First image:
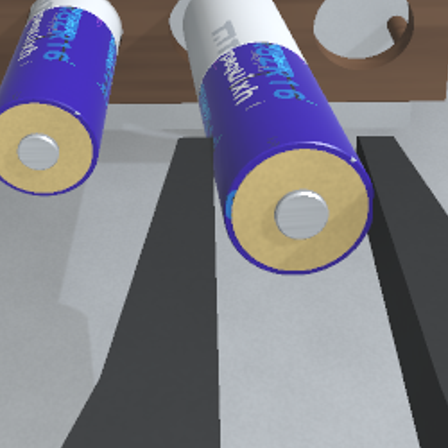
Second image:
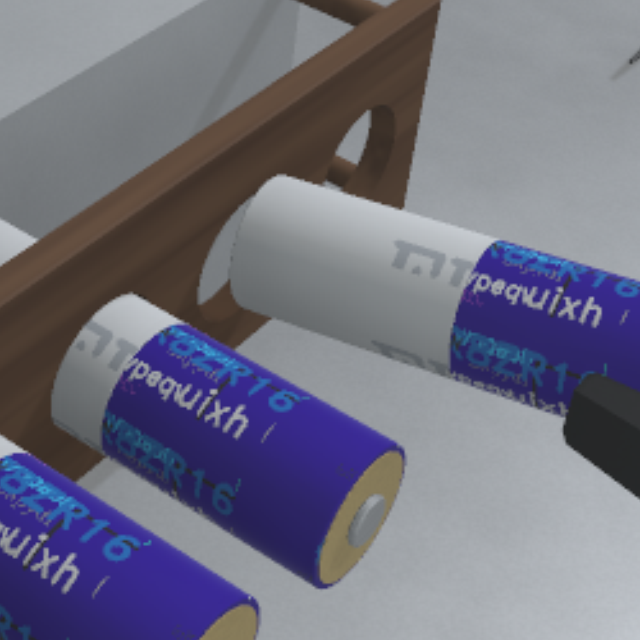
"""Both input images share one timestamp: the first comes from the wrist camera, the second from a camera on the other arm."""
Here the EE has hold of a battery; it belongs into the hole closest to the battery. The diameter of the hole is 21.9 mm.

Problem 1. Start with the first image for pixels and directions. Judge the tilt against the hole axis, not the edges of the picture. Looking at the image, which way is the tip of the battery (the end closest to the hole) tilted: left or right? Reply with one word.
left
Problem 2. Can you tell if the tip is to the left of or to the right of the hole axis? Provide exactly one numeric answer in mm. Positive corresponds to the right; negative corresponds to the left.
2.9
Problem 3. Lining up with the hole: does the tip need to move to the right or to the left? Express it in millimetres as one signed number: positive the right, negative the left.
-2.9
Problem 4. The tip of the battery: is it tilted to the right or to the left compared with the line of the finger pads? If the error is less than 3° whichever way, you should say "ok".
Left
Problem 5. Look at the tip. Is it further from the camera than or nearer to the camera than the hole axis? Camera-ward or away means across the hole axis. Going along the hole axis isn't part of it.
Nearer
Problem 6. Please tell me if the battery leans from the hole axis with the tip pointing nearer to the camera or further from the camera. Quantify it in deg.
6° further
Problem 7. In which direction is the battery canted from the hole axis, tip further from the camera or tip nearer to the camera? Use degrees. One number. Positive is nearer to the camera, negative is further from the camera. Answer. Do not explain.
-6
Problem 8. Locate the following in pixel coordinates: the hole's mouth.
(217, 29)
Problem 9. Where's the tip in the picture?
(230, 23)
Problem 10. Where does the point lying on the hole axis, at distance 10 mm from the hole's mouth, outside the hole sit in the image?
(218, 51)
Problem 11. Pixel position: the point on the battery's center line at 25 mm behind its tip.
(248, 71)
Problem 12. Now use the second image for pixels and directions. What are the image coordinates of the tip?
(263, 241)
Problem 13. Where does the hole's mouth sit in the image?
(242, 256)
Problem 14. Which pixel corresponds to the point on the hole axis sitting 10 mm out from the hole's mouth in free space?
(296, 285)
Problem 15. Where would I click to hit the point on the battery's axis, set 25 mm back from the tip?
(413, 289)
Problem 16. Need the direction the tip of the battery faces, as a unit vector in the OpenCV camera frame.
[-0.86, -0.28, 0.42]
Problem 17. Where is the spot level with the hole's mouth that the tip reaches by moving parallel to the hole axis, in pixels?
(254, 236)
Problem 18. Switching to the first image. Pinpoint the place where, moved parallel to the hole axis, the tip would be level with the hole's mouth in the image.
(230, 19)
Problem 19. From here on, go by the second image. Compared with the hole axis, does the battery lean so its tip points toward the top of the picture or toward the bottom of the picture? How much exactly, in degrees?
9° down
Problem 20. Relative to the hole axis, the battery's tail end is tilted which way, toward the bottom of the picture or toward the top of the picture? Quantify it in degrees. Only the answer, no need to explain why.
9° up
